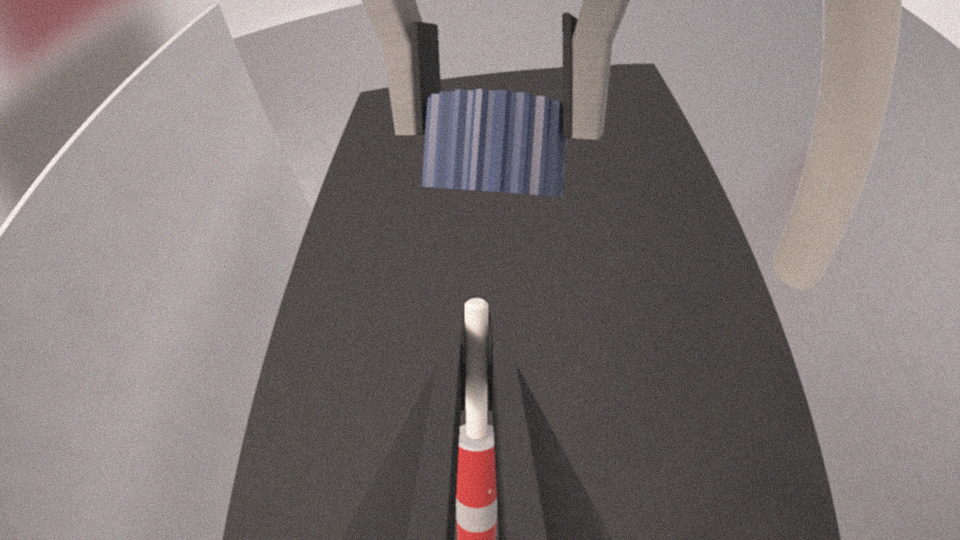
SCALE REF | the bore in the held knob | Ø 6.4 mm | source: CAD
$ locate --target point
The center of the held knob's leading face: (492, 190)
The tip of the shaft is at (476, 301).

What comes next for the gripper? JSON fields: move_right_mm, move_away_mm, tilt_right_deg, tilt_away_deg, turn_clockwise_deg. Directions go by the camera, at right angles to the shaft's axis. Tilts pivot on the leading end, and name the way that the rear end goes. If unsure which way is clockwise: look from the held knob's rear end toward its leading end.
{"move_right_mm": -3.9, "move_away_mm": 1.7, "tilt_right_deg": -4, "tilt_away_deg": -9, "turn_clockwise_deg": 0}
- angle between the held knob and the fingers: 15°
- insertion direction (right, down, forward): [0.00, 0.94, 0.35]
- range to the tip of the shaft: 12.9 cm
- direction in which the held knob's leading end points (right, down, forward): [-0.07, 0.98, 0.19]
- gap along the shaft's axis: 29.8 mm
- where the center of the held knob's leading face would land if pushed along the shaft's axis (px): (491, 304)
